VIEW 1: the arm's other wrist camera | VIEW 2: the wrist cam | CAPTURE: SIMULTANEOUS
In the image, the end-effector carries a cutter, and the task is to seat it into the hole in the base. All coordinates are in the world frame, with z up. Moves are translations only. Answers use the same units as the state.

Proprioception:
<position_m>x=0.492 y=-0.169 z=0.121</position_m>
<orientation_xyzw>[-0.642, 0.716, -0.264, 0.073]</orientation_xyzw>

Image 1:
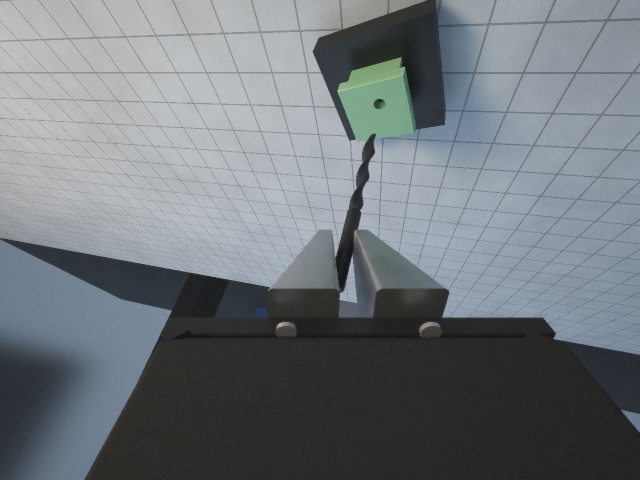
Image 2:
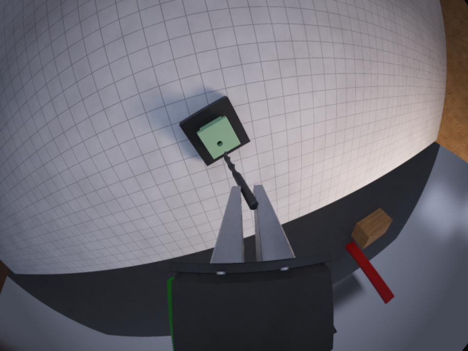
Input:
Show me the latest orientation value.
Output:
[-0.642, 0.716, -0.264, 0.073]
